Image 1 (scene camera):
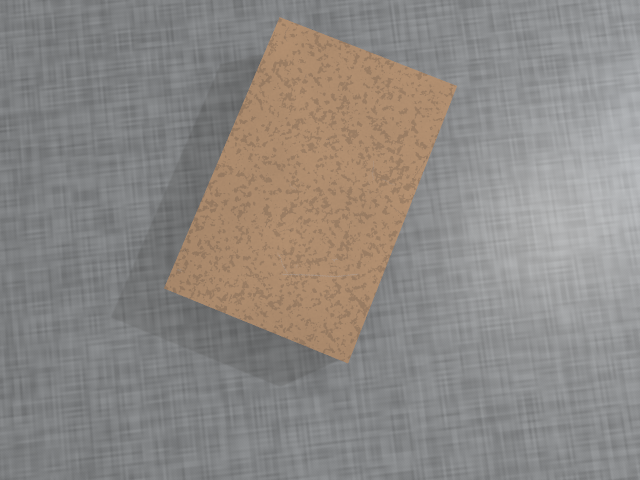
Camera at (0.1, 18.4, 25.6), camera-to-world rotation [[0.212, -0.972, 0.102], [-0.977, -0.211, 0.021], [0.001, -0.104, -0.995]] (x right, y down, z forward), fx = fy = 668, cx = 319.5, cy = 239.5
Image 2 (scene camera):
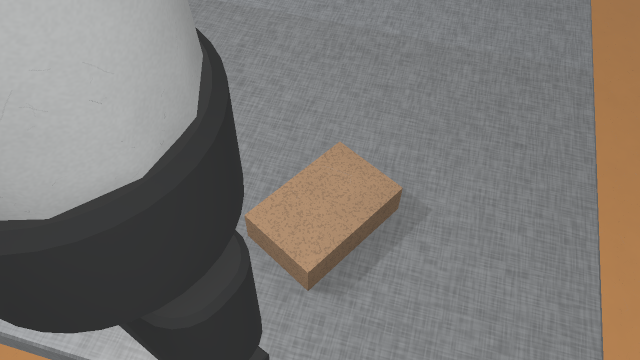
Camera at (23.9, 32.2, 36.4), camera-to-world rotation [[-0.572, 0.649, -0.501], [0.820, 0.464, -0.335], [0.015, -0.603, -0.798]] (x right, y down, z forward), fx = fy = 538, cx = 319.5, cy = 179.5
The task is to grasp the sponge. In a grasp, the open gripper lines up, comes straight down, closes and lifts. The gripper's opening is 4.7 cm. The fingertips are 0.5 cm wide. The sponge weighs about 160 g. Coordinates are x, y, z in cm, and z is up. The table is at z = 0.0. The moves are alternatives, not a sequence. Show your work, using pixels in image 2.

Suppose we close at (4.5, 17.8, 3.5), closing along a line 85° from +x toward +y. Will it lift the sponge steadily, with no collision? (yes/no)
Open fingertips: (281, 171) and (328, 204)
Their height above the table: 3.5 cm
Way in: clear.
Between the pads: nothing. They close 0.6 cm short of it.
Answer: no

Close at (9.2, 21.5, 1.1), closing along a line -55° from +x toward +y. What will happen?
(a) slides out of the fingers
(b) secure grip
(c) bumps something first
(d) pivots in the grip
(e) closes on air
Open fingertips: (275, 272) and (340, 272)
Their height above the table: 1.1 cm
Way in: clear.
The fingers overlap it by 1.7 cm from their tips.
They meet a corner or a slope.
That's too steep for friction to hold.
Answer: a
